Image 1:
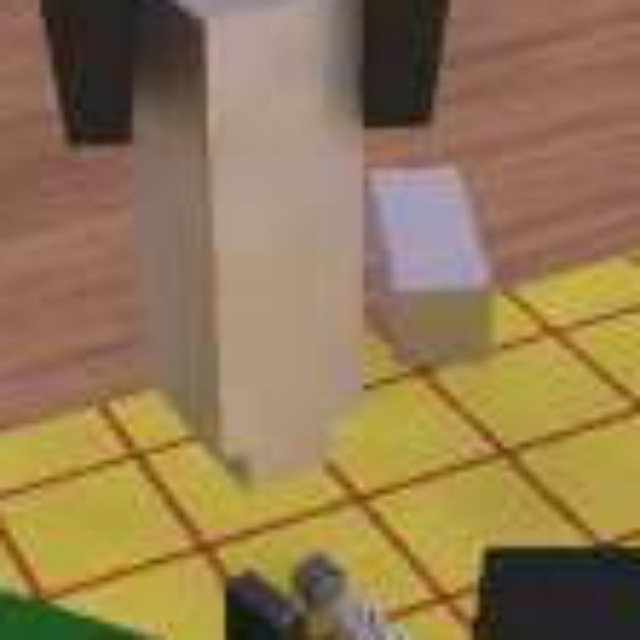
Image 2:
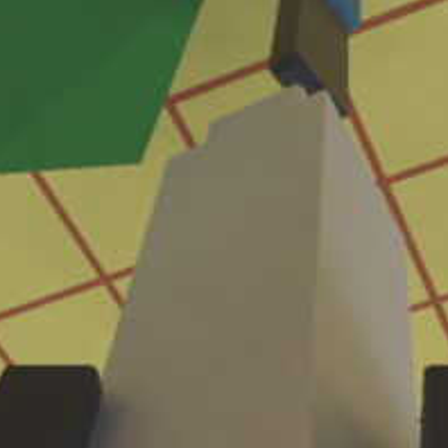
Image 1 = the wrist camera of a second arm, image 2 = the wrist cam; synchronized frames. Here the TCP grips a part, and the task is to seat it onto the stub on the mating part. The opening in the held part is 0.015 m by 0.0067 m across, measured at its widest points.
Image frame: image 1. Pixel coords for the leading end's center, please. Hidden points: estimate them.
[252, 441]
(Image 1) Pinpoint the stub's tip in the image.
[264, 590]
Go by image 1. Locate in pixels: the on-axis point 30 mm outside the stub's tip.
[261, 432]
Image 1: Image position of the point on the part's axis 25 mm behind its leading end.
[248, 295]
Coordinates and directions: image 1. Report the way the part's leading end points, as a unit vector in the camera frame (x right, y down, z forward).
[0.06, 0.81, 0.58]
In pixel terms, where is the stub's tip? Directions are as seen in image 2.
[308, 96]
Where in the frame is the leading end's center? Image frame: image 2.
[291, 170]
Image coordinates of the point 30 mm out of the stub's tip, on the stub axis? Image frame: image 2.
[300, 190]
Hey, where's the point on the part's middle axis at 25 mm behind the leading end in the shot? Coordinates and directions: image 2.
[281, 272]
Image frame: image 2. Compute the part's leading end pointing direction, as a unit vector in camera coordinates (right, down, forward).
[0.00, -0.59, 0.81]
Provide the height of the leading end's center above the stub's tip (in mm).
27.2
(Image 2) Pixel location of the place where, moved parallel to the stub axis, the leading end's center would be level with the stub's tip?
[299, 87]
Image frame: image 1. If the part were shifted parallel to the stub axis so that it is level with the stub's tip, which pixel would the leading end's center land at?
[255, 584]
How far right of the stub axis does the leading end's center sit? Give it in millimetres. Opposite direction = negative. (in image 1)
-1.4
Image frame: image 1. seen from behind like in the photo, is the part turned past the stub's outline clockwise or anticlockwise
clockwise
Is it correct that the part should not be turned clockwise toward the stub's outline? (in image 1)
Yes
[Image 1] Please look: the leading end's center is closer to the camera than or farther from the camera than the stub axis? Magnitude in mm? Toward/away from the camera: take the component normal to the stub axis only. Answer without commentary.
1.6 mm farther
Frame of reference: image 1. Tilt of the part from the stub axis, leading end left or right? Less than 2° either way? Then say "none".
none
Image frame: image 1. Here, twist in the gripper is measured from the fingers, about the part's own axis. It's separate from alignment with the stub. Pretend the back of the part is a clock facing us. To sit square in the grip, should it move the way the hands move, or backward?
It should move the way the hands move, 25°.
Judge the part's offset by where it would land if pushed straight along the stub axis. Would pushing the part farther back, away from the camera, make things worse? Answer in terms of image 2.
No
